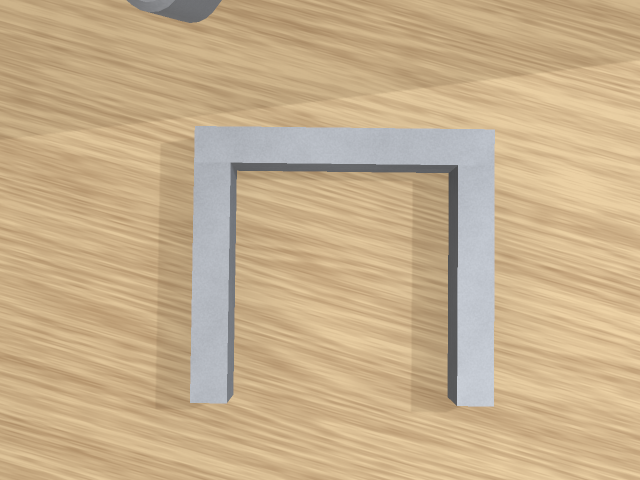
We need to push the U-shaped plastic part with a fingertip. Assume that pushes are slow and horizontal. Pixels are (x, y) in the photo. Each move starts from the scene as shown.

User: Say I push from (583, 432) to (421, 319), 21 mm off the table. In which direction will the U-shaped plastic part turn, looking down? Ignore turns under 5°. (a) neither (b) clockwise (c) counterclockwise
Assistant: b

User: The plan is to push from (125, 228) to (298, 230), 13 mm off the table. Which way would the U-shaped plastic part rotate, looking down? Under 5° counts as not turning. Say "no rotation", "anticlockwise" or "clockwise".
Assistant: no rotation

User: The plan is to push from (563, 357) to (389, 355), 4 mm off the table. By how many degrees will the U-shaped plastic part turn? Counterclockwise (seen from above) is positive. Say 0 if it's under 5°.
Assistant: -22

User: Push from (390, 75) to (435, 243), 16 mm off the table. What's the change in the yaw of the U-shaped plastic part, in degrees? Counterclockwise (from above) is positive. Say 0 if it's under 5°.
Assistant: -31

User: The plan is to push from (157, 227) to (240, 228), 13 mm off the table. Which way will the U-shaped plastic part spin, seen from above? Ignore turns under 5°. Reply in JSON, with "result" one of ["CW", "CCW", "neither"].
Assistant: {"result": "neither"}

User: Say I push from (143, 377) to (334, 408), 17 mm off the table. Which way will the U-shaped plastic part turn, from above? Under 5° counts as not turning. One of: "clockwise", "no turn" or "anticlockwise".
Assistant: anticlockwise

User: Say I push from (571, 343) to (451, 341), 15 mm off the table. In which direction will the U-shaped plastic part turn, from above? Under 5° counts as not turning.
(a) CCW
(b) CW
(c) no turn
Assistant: b

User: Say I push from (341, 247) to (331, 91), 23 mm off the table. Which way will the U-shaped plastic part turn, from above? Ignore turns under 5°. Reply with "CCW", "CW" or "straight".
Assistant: straight

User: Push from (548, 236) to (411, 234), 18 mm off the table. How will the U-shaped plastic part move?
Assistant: It slides along with almost no turn.

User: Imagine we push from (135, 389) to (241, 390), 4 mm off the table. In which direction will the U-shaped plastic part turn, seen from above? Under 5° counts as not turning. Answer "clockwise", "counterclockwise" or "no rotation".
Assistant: counterclockwise

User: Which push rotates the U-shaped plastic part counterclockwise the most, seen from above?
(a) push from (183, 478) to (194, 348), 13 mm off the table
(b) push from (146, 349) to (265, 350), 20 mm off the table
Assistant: (b)

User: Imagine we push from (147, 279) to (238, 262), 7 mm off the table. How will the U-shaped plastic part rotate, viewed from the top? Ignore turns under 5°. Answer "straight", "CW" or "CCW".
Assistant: straight

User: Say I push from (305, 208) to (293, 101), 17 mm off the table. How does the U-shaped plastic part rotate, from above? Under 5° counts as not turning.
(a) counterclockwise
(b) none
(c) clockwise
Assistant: c
